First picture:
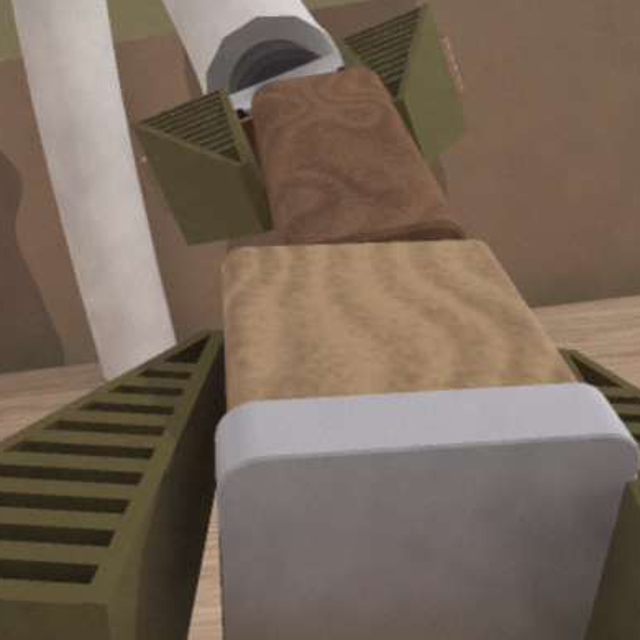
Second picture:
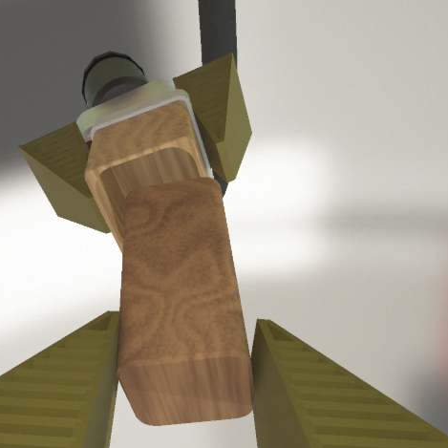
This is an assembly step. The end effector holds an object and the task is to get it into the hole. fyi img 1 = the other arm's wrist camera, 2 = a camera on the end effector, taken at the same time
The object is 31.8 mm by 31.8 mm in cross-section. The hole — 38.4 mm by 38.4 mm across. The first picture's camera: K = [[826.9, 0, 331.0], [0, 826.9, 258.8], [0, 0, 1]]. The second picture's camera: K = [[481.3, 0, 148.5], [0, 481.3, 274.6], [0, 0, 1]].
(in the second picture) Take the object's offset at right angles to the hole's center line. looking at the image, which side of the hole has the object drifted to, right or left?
right
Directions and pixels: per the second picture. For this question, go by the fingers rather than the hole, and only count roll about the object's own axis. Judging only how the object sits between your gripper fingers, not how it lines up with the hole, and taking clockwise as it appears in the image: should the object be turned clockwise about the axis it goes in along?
Yes
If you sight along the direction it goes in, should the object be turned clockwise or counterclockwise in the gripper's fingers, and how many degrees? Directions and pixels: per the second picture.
Clockwise, 12 degrees
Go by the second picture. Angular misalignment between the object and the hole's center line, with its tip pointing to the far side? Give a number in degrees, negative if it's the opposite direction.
-8
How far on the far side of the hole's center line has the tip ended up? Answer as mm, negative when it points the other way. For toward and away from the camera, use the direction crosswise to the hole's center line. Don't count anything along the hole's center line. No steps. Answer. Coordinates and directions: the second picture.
-3.0
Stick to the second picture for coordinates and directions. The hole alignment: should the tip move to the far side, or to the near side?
far side
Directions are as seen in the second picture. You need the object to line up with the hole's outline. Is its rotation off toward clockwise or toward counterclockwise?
It's off toward clockwise.
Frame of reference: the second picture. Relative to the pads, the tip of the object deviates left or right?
left
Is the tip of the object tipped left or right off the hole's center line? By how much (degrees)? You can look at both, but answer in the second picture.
right, 1°
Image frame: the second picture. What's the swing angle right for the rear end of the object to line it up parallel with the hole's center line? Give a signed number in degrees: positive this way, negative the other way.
1
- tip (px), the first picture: (383, 303)
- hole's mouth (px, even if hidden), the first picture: (353, 356)
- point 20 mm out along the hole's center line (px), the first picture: (335, 294)
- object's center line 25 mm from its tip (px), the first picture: (355, 228)
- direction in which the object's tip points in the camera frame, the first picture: [0.18, 0.58, -0.79]
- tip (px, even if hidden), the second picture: (177, 218)
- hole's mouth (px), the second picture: (154, 202)
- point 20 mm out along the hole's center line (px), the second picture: (155, 231)
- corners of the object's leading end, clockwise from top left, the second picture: (125, 190), (216, 175), (224, 242), (144, 255)
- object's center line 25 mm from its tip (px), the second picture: (180, 270)
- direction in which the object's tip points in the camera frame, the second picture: [0.00, -0.72, 0.69]
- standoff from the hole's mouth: 17.0 mm
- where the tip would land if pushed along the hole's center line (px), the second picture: (175, 194)
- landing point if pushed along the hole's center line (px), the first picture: (403, 356)
